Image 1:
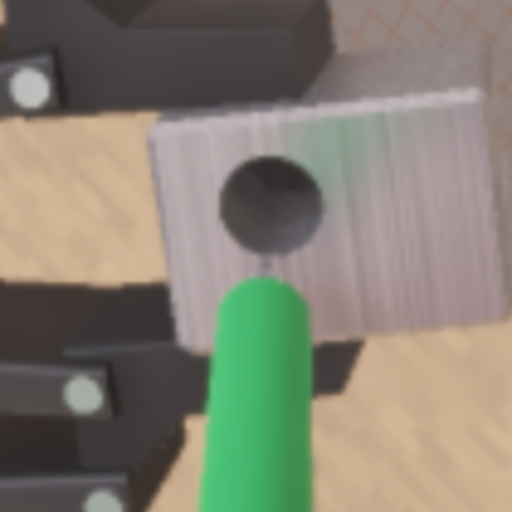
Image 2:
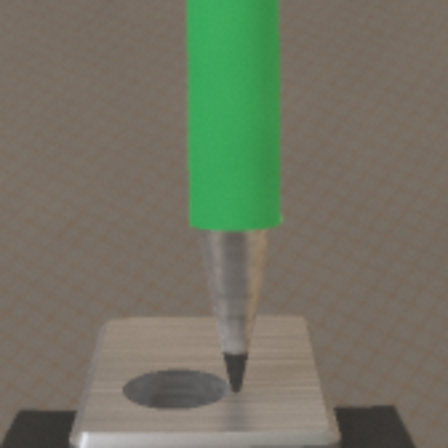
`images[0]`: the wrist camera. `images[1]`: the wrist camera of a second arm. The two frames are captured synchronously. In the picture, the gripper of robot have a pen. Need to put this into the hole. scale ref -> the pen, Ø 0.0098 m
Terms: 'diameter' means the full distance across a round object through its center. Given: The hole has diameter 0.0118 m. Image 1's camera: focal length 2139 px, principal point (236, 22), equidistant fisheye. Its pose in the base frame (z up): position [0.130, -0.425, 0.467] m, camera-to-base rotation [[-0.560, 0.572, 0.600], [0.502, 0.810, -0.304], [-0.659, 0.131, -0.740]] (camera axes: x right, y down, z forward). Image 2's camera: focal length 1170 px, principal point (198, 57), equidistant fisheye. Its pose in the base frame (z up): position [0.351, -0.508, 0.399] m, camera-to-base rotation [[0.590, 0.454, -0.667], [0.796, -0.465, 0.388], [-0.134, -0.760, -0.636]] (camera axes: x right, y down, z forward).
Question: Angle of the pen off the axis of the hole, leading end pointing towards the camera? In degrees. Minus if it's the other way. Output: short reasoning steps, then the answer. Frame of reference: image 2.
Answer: Leading end at (236, 391)
30 mm back along its center line: (234, 118)
If it were straight, that would be at (232, 121)
The difference has a component of 4.5 px farther from the camera
At about 1.56 px/mm, that's 4.5 / 1.56 = 2.9 mm
Its rear end leans asin(2.9 / 30) = 6° that way, so its leading end points closer to the camera
Final answer: +6
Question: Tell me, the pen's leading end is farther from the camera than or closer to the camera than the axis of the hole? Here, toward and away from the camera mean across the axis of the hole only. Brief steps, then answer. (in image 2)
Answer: Image 2: leading end at (236, 391), hole at (175, 388)
Image 1: leading end at (266, 264), hole at (271, 206)
Let g be the gap along the axis, d the offset away from image 2's camera, and s the offset to the right in image 2
s ≈ 6.6 mm
In image 2 it looks -0.5 mm out along the axis: 0.92 g + 0.38 d - 0.01 s = -0.5
In image 1 it looks 1.7 mm across the axis (right is positive): 0.89 d + 0.46 s = 1.7
Solving: g = 0.1 mm, d = -1.5 mm
Final answer: Closer
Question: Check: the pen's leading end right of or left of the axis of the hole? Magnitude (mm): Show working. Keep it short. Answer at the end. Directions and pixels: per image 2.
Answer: Leading end at (236, 391), hole at (175, 388)
Gap along the axis ≈ 0.2 mm
Pushed straight in, it lands at (236, 393)
Its miss has a component of 60.1 px right
Scale that way ≈ 9.1 px/mm
Offset = 60.1 / 9.1 = 6.6 mm
Final answer: Right, 6.6 mm
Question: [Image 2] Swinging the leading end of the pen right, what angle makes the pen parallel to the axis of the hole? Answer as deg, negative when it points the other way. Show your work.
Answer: Leading end at (236, 391)
30 mm back along its center line: (234, 118)
If it were straight, that would be at (232, 121)
The difference has a component of 2.0 px right
At about 9.54 px/mm, that's 2.0 / 9.54 = 0.2 mm
Its rear end leans asin(0.2 / 30) = 0° that way
Final answer: 0
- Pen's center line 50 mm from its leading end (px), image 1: (258, 438)
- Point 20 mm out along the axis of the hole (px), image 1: (250, 264)
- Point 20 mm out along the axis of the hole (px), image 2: (171, 214)
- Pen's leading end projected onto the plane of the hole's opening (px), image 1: (266, 263)
